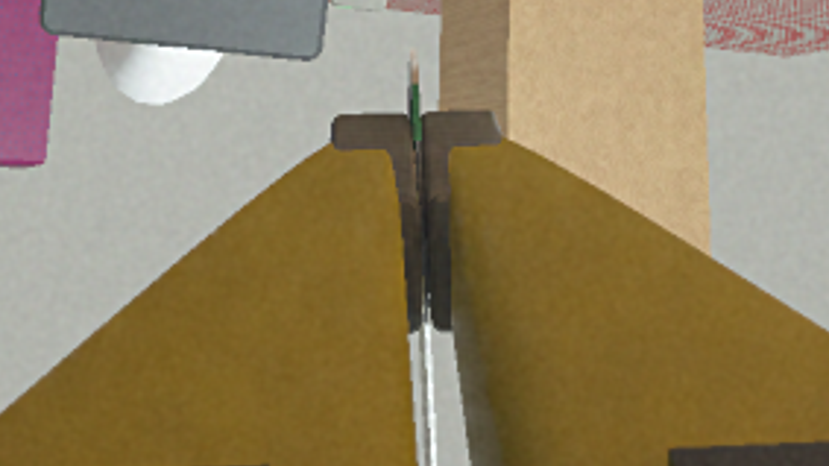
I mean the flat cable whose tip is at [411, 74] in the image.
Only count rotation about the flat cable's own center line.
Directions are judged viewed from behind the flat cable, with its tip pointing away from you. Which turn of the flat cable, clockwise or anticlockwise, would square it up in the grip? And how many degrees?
1° anticlockwise
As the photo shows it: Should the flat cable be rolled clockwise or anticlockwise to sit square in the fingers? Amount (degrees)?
1° anticlockwise
